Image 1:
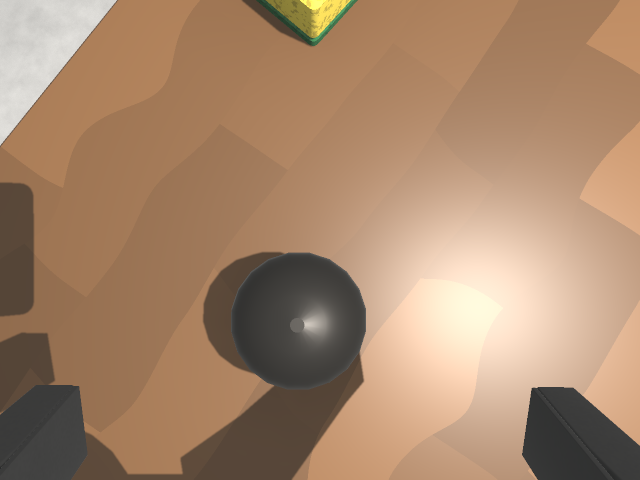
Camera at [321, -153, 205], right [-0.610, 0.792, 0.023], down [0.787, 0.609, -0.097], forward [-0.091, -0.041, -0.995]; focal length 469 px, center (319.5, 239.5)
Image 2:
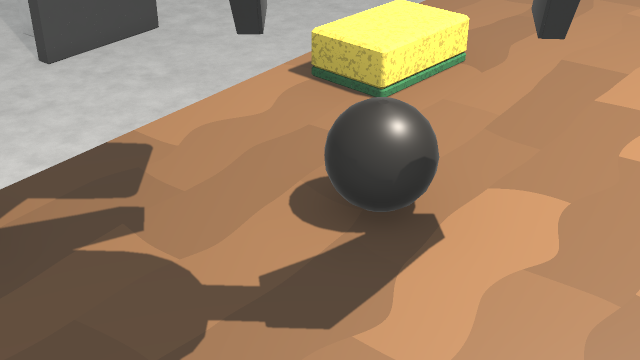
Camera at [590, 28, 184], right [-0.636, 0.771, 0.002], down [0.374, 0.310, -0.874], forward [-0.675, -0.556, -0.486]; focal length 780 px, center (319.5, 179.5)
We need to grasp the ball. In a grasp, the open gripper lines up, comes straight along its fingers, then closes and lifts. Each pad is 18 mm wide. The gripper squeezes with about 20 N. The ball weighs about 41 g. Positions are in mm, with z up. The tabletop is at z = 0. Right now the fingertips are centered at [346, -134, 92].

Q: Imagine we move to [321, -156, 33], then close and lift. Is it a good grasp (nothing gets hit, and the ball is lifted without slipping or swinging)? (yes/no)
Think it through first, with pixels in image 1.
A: Open fingertips: [159, 279] and [441, 282]
Their height above the table: 33 mm
Way in: clear.
The fingers overlap it by 22 mm from their tips.
Width at the pads: 47 mm
Once gripped, the pads press on it about 20° from head-on.
Weight: about 41 g
Center of mass: [298, 319]
The pads can hold that.
Answer: yes
